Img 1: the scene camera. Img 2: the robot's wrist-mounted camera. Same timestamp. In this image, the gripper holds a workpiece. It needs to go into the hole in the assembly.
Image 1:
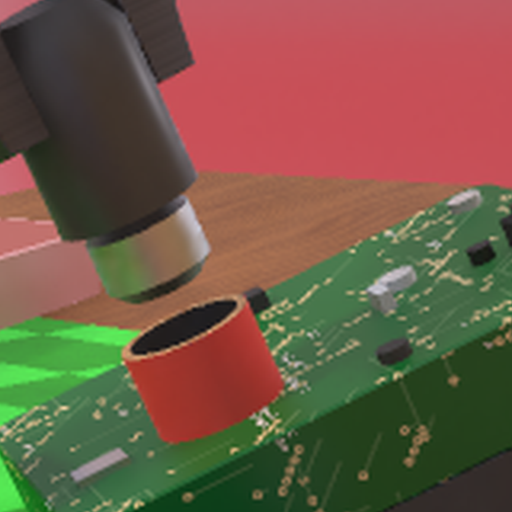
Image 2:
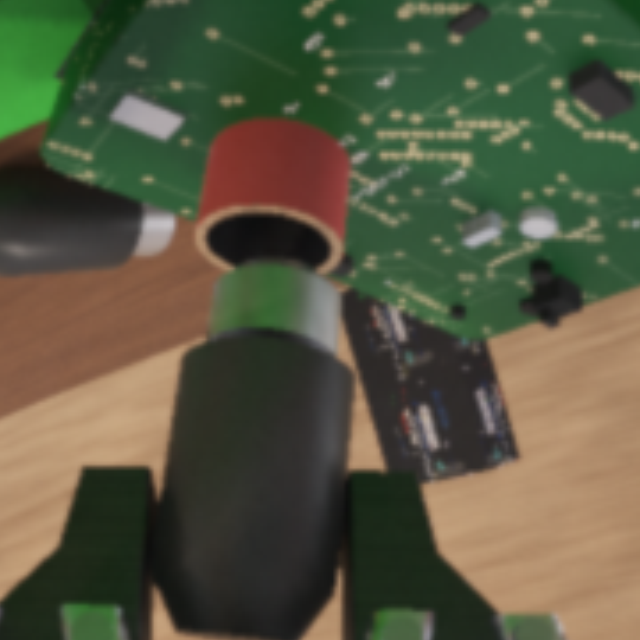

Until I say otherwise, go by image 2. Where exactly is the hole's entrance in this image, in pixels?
[268, 245]
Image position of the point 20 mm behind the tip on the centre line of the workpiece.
[262, 416]
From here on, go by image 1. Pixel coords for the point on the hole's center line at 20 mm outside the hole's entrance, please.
[131, 215]
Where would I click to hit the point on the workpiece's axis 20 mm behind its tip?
[113, 173]
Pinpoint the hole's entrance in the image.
[183, 327]
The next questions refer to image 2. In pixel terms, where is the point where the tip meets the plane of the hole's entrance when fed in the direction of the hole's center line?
[284, 238]
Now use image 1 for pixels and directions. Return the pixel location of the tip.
[165, 285]
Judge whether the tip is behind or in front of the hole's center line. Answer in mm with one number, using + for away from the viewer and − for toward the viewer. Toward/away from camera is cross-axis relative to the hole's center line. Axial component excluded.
3
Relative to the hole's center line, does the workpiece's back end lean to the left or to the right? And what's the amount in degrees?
0°
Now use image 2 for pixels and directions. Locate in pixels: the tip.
[279, 279]
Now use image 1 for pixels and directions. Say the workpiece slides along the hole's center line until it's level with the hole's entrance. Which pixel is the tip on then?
[182, 322]
